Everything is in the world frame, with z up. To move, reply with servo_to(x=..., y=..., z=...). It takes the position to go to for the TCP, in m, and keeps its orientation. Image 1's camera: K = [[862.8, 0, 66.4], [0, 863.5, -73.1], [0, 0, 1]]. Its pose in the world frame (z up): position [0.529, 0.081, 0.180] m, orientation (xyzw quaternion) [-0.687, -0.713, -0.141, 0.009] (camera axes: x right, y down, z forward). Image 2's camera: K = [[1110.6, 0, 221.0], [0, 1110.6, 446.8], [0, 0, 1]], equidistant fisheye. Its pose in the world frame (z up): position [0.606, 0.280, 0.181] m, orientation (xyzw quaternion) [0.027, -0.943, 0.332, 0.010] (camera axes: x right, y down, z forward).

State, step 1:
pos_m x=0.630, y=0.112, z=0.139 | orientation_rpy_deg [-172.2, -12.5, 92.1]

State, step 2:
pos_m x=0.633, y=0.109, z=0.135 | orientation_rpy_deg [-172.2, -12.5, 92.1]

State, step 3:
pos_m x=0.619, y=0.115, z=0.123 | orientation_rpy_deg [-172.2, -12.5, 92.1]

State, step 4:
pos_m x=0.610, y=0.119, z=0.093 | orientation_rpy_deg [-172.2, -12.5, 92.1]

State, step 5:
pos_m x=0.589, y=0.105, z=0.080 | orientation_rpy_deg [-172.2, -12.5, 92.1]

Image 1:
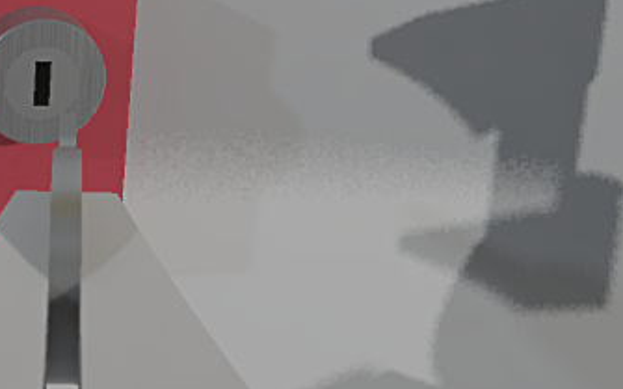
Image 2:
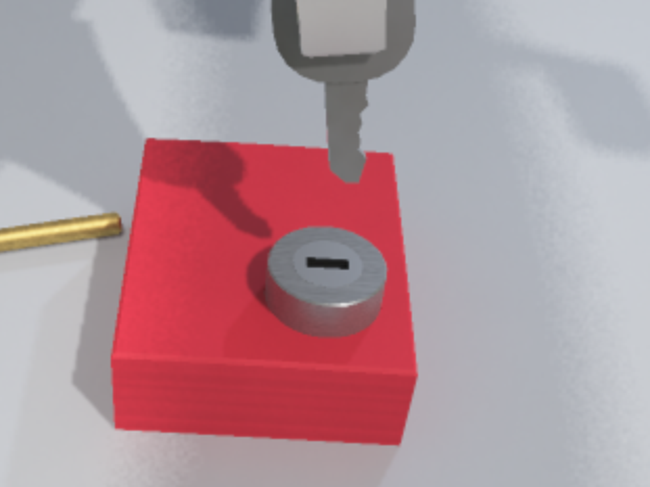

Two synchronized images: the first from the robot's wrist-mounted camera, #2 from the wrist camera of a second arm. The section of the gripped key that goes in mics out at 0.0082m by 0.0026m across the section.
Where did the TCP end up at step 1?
x=0.630, y=0.112, z=0.139

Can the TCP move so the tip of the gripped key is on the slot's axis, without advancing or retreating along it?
servo_to(x=0.591, y=0.105, z=0.080)

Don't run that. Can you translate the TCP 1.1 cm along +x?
servo_to(x=0.600, y=0.105, z=0.080)
